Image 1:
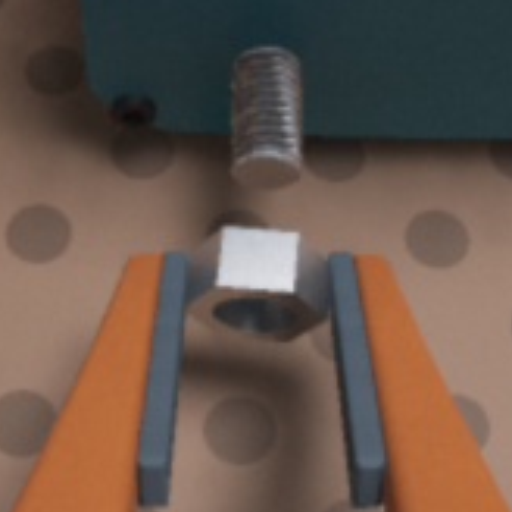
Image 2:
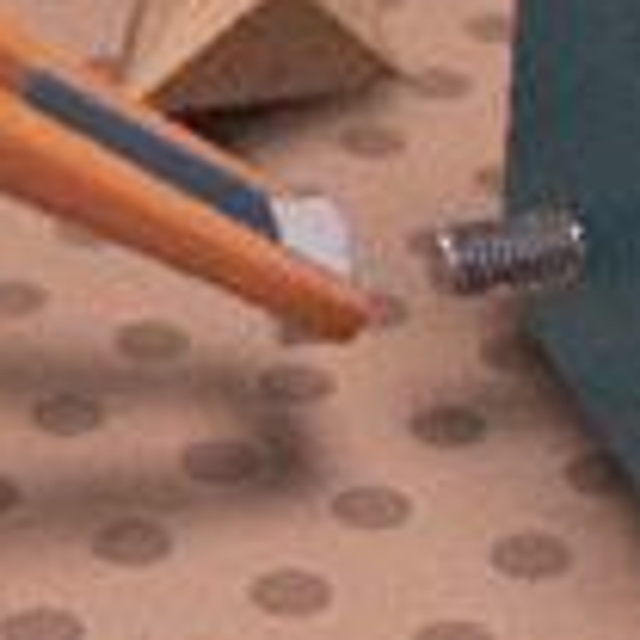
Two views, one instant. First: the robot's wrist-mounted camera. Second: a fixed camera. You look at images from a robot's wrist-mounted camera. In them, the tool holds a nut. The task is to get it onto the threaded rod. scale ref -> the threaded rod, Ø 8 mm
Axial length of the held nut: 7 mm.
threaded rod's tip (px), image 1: [266, 173]
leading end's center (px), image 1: [260, 256]
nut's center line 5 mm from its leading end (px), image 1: [255, 299]
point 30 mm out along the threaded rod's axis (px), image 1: [265, 438]
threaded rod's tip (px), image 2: [437, 262]
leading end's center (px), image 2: [340, 269]
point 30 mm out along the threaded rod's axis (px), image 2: [150, 296]
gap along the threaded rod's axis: 10.1 mm
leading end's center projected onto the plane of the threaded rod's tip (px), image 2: [435, 258]
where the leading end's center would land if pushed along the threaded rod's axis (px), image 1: [260, 173]
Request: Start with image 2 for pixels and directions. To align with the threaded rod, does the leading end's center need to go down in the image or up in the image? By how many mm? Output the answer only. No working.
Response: down, 0.4 mm
